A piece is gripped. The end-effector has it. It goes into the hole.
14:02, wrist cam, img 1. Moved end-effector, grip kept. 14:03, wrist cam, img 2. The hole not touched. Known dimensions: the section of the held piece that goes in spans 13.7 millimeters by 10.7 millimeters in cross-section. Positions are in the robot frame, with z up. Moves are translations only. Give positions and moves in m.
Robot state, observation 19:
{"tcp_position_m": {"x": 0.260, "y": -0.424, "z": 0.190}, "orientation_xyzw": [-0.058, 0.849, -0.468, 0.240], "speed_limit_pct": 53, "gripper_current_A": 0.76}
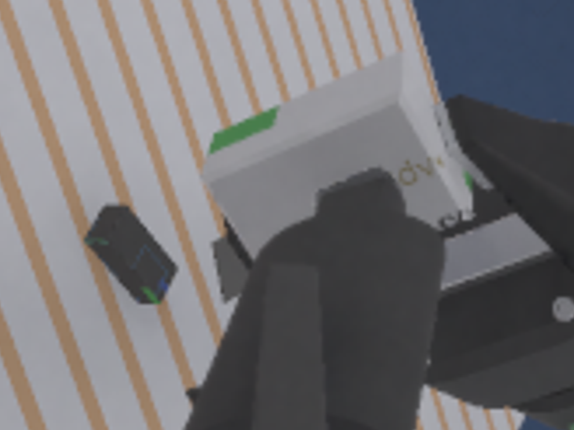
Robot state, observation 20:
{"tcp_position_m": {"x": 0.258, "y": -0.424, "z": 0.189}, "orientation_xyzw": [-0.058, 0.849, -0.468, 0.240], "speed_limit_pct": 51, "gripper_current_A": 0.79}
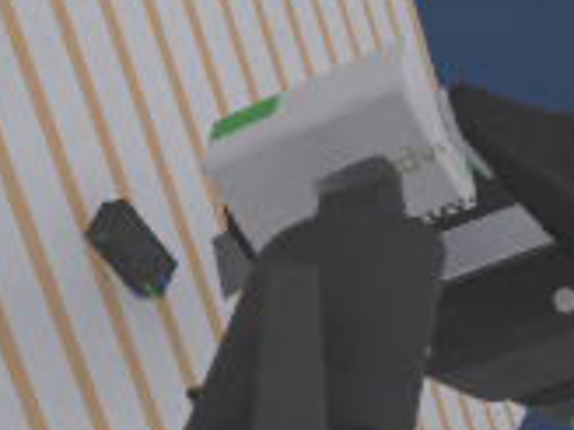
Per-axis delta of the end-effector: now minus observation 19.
{"x": -0.002, "y": 0.000, "z": -0.001}
